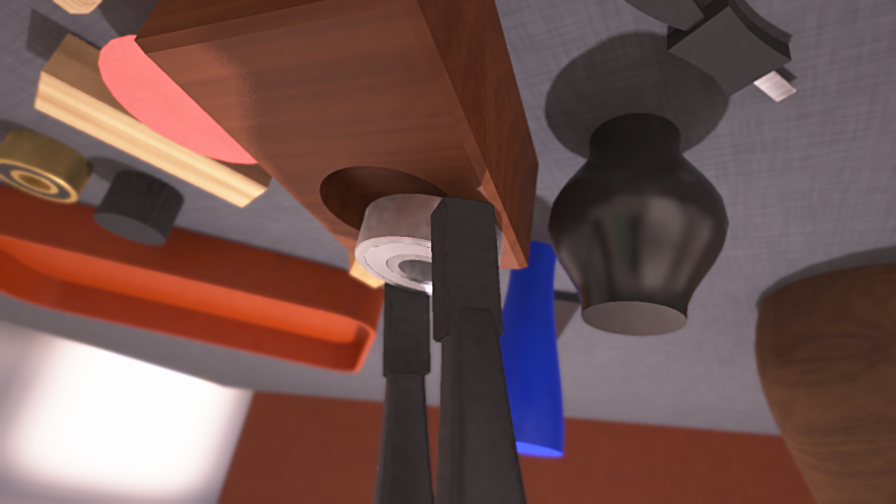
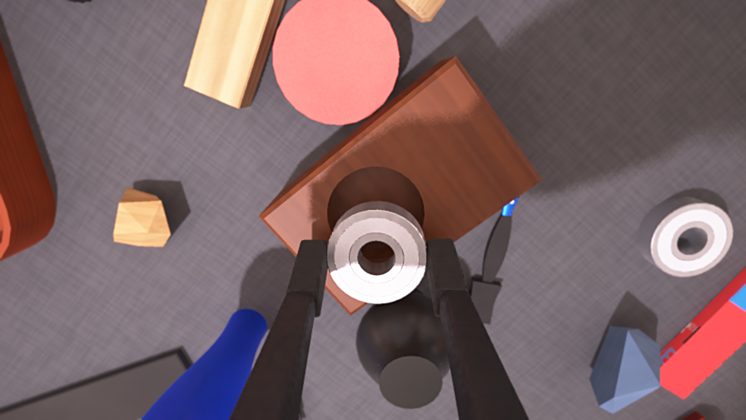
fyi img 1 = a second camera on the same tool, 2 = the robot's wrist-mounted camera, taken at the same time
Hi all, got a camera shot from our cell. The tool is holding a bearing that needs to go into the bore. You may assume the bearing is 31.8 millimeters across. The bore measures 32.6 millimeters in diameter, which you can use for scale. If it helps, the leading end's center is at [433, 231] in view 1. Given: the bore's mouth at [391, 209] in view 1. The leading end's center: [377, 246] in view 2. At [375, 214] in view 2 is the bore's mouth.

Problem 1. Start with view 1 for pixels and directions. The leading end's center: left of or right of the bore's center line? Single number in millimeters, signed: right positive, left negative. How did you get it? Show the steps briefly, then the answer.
Leading end at [433, 231], bore at [391, 209]
Gap along the axis ≈ 2.3 mm
Pushed straight in, it lands at [435, 222]
Its miss has a component of 46.4 px right
Scale that way ≈ 4.4 px/mm
Offset = 46.4 / 4.4 = 10.5 mm
Final answer: +10.5
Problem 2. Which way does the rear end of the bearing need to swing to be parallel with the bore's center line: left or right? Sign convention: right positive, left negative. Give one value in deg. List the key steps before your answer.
Leading end at [433, 231]
10 mm back along its center line: [424, 271]
If it were straight, that would be at [425, 270]
The difference has a component of 0.7 px left
At about 4.55 px/mm, that's 0.7 / 4.55 = 0.2 mm
Its rear end leans asin(0.2 / 10) = 1° that way, so its leading end points right
Final answer: +1
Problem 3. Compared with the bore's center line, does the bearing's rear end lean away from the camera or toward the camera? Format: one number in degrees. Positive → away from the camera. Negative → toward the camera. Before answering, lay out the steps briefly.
If it were straight, the bearing would be seen about 63° from end-on
It's seen about 65° from end-on
Its rear end leans 65 - 63 = 2° away from the camera, so its leading end points toward the camera
Final answer: +2
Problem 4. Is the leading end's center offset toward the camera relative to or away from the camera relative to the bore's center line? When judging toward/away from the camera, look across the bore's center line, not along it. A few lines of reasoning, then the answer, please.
View 1: leading end at [433, 231], bore at [391, 209]
View 2: leading end at [377, 246], bore at [375, 214]
Let g be the gap along the axis, d the offset away from view 1's camera, and s the offset to the right in view 1
s ≈ 10.5 mm
In view 1 it looks 2.3 mm out along the axis: 0.88 g + 0.48 d - 0.03 s = 2.3
In view 2 it looks 1.0 mm across the axis (right is positive): -0.98 d + 0.2 s = 1.0
Solving: g = 2.4 mm, d = 1.1 mm
Final answer: away
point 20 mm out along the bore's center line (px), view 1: [370, 291]
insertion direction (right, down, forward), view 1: [0.17, -0.89, 0.43]
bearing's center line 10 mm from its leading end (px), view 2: [376, 258]
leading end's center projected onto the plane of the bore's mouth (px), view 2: [377, 243]
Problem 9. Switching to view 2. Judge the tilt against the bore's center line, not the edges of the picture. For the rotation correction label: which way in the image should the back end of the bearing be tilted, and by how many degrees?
Right, 2°
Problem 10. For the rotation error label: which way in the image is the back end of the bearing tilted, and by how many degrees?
Left, 2°
